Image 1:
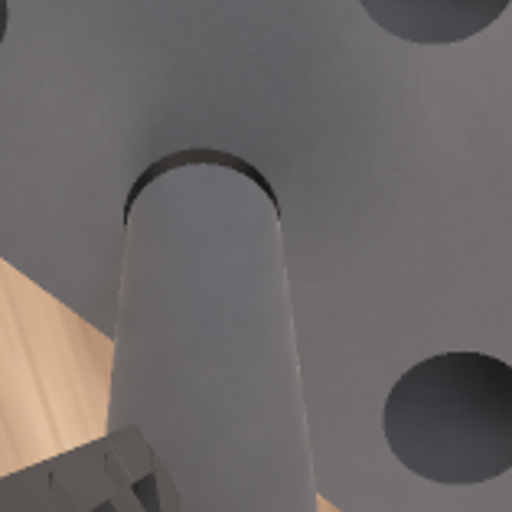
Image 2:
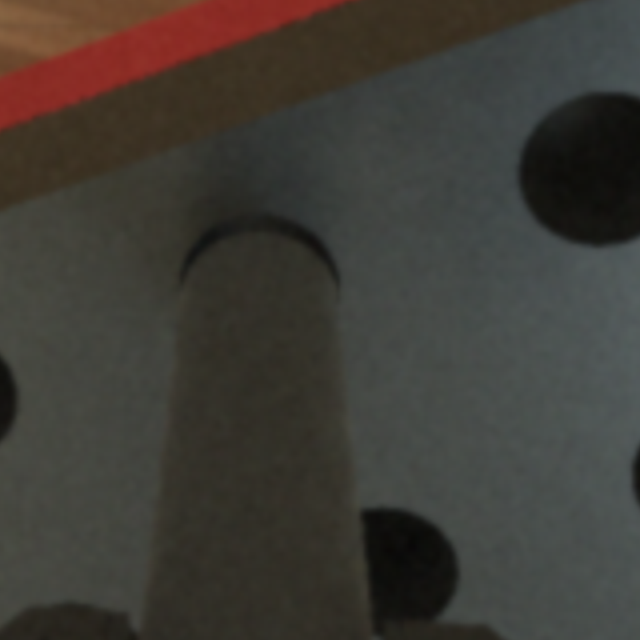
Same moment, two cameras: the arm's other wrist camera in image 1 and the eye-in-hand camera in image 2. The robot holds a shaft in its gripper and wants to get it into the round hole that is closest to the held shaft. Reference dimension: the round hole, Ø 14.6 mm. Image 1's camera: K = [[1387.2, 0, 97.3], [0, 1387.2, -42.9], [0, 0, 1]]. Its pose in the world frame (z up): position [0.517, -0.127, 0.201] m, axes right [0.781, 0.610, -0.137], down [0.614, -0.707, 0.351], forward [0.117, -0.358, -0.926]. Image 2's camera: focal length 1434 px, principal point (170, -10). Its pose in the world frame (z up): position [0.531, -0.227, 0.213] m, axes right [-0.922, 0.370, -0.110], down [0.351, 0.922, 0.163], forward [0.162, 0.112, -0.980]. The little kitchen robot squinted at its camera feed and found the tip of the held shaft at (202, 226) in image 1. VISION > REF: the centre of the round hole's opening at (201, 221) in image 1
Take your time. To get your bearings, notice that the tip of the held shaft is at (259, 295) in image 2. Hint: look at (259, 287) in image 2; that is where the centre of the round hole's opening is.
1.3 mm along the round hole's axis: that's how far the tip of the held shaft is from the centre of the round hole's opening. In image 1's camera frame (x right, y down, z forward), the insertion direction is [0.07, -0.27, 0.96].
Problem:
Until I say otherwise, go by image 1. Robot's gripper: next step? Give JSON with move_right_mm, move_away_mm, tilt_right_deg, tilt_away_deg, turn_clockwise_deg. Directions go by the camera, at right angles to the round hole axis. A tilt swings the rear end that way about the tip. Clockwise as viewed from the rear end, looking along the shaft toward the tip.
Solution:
{"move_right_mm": -0.1, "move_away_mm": 0.1, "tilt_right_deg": 0, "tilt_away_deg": 0, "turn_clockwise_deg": 0}
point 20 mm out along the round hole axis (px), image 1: (203, 334)
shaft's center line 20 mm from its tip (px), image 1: (204, 342)
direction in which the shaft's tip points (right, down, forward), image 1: [0.07, -0.27, 0.96]
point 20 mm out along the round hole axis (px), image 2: (257, 408)
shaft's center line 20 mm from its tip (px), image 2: (257, 419)
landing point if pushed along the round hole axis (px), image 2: (259, 289)
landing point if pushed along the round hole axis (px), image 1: (202, 220)
